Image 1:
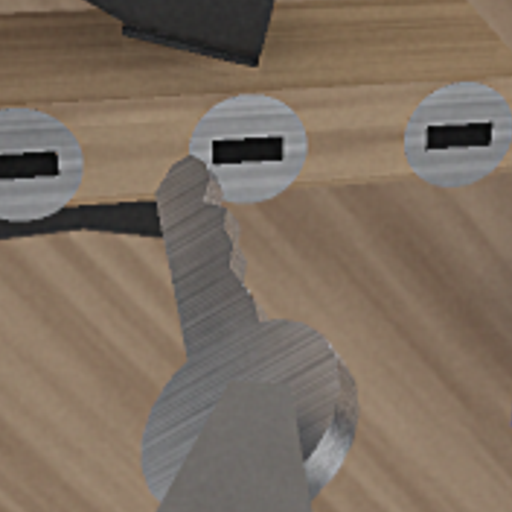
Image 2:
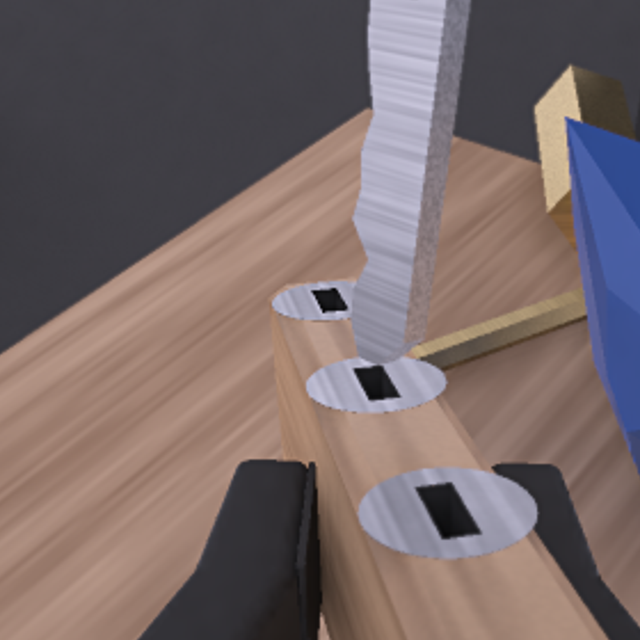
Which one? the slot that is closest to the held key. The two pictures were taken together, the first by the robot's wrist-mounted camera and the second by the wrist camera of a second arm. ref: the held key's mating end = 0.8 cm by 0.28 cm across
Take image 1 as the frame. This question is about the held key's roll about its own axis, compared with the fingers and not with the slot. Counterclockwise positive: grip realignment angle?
-32°
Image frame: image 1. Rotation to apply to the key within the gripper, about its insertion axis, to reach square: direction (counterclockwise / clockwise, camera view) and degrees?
clockwise, 32°
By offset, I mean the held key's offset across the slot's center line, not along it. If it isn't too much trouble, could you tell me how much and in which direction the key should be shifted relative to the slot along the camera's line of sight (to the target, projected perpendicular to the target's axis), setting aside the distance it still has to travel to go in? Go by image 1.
3 mm away from the camera
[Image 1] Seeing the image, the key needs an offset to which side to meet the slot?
The right
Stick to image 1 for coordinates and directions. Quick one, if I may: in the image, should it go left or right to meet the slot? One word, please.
right
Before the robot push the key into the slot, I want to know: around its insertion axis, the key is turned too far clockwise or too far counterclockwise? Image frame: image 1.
Too far counterclockwise
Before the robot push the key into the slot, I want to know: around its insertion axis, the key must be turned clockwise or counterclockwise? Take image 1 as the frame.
Clockwise
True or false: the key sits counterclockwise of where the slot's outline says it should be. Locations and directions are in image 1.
True.
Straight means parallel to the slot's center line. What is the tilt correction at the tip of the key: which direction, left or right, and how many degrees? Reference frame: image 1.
Left, 3°
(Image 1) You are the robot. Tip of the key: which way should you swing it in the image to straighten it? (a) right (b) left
b
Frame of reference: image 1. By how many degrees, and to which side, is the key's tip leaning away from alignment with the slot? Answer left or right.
3 degrees, right
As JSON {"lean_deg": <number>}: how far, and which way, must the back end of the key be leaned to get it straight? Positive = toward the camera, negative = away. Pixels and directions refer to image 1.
{"lean_deg": 8}
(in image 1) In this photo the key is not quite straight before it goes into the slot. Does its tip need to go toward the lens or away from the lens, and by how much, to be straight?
Away from the lens, 8°
